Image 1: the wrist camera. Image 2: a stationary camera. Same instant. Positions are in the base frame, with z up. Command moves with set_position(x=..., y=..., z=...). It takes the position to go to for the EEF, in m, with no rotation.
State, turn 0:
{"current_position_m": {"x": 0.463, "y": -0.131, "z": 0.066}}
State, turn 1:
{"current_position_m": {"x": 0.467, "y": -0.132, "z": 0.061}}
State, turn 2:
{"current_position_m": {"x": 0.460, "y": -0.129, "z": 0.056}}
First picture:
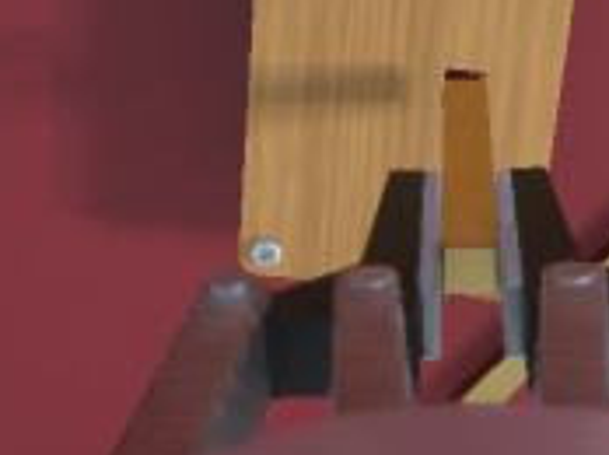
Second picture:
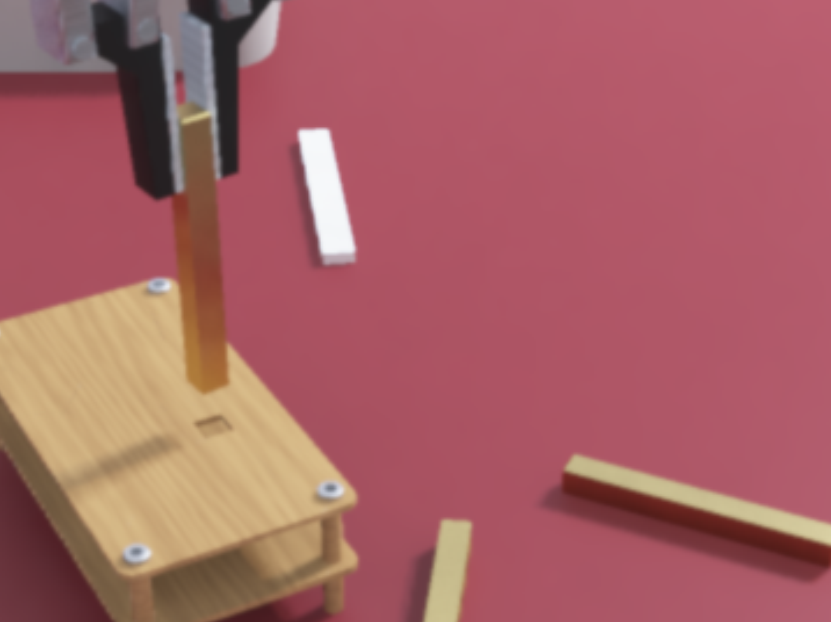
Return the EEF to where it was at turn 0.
set_position(x=0.463, y=-0.131, z=0.066)
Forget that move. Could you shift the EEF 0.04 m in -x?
set_position(x=0.420, y=-0.129, z=0.056)
